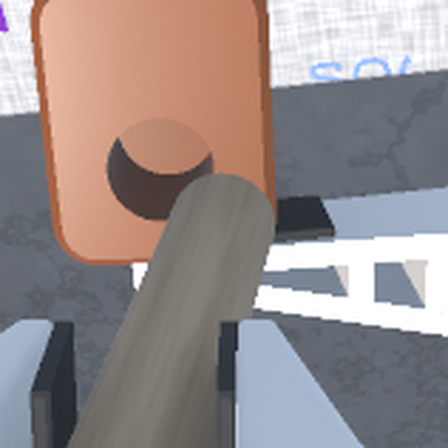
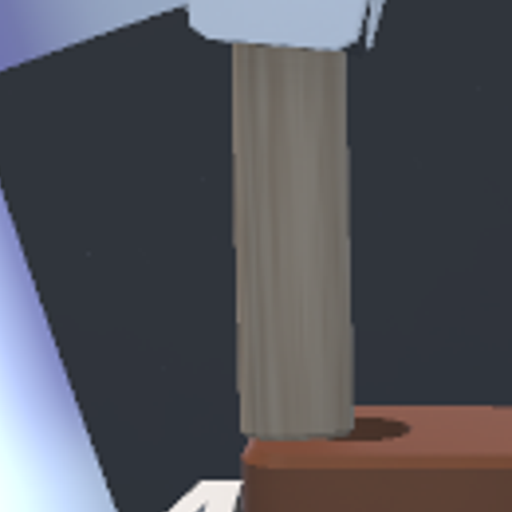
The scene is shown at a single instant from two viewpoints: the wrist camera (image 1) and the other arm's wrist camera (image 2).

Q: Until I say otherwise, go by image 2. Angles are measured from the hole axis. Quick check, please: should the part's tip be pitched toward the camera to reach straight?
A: No
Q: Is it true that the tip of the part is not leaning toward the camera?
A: No
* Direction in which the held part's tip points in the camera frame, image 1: [0.13, -0.49, 0.86]
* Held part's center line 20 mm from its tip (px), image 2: [292, 251]
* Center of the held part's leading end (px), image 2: [297, 435]
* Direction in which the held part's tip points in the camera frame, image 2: [0.02, 0.99, 0.11]
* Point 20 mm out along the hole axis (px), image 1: [151, 235]
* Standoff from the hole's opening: 1 mm
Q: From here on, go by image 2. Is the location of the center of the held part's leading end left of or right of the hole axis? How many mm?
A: 7 mm left
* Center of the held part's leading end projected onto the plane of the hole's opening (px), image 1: [224, 217]
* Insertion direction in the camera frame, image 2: [0.00, 0.97, 0.24]
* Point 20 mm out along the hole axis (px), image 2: [355, 253]
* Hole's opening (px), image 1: [160, 170]
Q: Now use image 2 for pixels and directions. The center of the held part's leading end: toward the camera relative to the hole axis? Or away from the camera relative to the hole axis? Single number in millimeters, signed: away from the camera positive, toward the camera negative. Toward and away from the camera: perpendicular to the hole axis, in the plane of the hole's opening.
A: -7
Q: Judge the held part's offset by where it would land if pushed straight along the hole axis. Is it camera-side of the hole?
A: Yes.
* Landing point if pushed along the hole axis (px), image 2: [297, 443]
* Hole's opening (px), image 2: [356, 428]
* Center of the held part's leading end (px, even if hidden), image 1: [224, 220]
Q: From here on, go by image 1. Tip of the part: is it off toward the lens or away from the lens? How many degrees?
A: Toward the lens, 2.4°
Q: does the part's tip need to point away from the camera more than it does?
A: yes
